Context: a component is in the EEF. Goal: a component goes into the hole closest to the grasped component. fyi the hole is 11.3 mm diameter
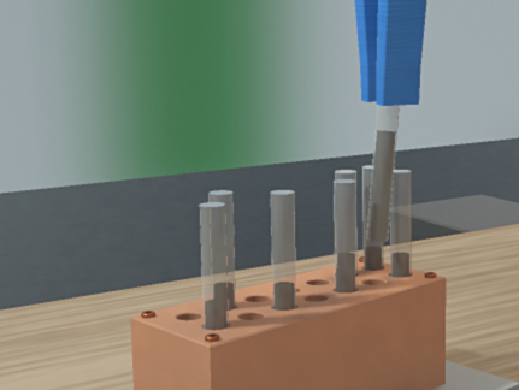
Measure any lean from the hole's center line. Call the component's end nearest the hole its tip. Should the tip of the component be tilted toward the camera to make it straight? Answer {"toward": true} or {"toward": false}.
{"toward": false}
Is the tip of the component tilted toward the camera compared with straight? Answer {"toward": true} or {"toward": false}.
{"toward": true}
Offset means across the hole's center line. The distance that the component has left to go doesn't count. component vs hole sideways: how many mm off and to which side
1.6 mm, right
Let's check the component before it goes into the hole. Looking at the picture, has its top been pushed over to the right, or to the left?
Right
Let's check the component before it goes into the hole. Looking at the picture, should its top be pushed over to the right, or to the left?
Left
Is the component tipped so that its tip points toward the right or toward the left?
Its tip points toward the left.
